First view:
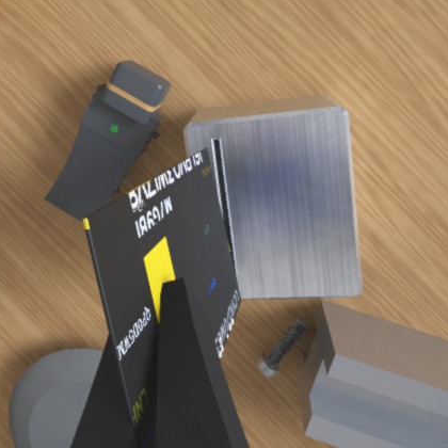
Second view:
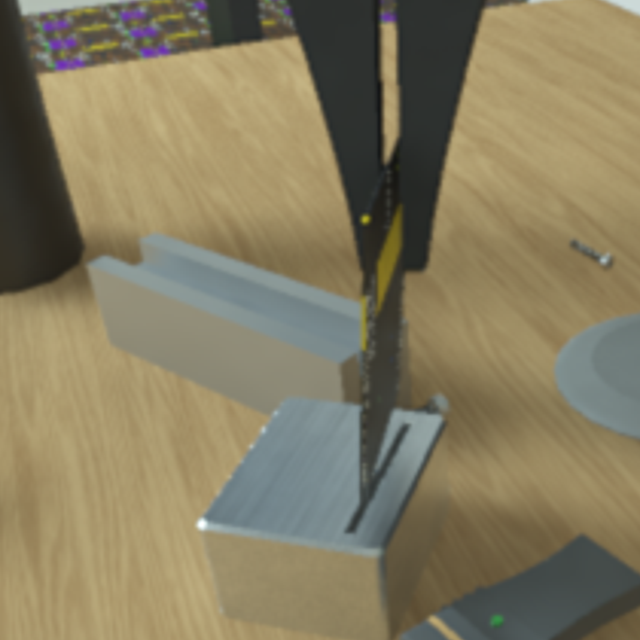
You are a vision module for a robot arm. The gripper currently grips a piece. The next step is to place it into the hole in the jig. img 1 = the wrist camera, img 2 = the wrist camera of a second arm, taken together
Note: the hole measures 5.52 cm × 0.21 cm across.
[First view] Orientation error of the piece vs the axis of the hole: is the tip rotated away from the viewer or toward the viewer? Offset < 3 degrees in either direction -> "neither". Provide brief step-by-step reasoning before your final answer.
Tip at [223, 224]
50 mm back along its center line: [181, 285]
If it were straight, that would be at [210, 305]
The difference has a component of 11.7 px toward the viewer
At about 3.78 px/mm, that's 11.7 / 3.78 = 3.1 mm
Its tail end leans asin(3.1 / 50) = 4° that way, so its tip points away from the viewer
Answer: Away
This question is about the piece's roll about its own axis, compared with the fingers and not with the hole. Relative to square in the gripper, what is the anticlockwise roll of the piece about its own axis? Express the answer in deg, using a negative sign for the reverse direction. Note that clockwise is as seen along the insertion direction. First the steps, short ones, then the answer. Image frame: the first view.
Across its tip, its midline runs from [206, 151] to [239, 296]
Square in the fingers, that would run from [197, 154] to [248, 295]
So it's rolled about 7° clockwise
Answer: -7
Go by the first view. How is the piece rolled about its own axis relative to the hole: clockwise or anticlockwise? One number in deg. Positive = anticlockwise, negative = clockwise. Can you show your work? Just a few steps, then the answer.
Across its tip, its midline runs from [206, 151] to [239, 296]
Matched to the hole, that would run from [215, 150] to [231, 296]
So it's rolled about 6° anticlockwise
Answer: 6
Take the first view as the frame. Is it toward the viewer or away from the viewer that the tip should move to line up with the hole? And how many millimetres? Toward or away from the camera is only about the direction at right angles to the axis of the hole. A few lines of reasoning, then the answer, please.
The first view: tip at [223, 224], hole at [225, 214]
The second view: tip at [380, 447], hole at [381, 473]
Let g be the gap along the axis, d the offset away from the first view's camera, and s the offset to the right in the first view
s ≈ -0.2 mm
In the first view it looks 3.6 mm out along the axis: 0.36 g + 0.93 d = 3.6
In the second view it looks 7.4 mm out along the axis: 0.81 g + 0.48 d + 0.35 s = 7.4
Solving: g = 9.0 mm, d = 0.4 mm
Answer: Toward, 0.4 mm
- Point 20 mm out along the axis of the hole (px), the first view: [222, 236]
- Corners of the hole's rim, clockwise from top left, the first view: [213, 140], [219, 140], [237, 283], [231, 284]
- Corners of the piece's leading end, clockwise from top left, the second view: [395, 391], [398, 391], [363, 510], [360, 509]
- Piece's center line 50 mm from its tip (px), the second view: [385, 298]
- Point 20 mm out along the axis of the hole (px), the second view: [376, 415]
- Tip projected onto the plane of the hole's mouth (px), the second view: [382, 472]
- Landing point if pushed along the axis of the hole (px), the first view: [224, 215]
